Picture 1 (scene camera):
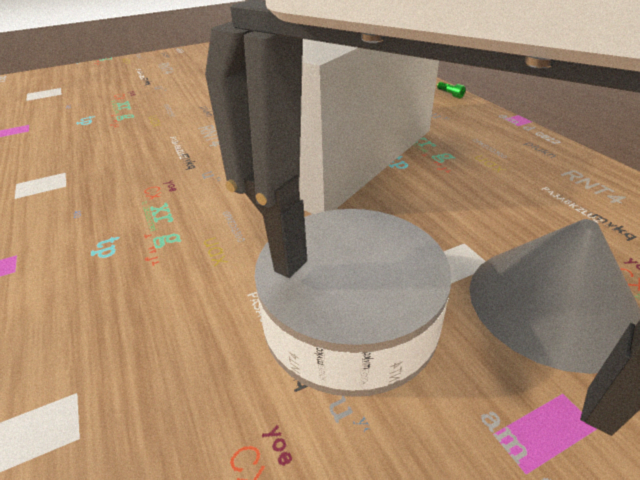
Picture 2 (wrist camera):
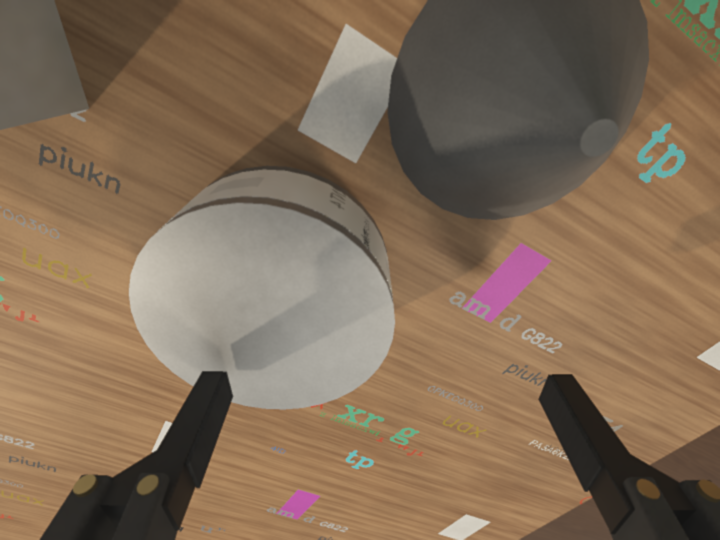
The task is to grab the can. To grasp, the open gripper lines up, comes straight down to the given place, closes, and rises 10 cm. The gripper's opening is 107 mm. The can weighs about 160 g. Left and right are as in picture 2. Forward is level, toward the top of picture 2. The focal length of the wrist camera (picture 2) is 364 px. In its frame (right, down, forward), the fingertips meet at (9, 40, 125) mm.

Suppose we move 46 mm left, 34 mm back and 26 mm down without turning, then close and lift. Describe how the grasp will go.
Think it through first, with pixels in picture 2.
Open fingertips: (159, 389) and (396, 391)
Their height above the table: 16 mm
Way in: clear.
Between the pads: nothing. They close 6 mm to the side of it.
Answer: The fingers miss it, and close on air.

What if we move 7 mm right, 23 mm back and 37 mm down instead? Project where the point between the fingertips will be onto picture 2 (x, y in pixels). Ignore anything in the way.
(395, 355)

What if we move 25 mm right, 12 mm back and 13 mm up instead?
(463, 443)

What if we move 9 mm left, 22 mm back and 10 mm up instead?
(361, 449)

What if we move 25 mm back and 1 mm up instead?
(384, 432)

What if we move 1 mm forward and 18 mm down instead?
(384, 346)

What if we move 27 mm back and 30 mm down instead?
(380, 373)
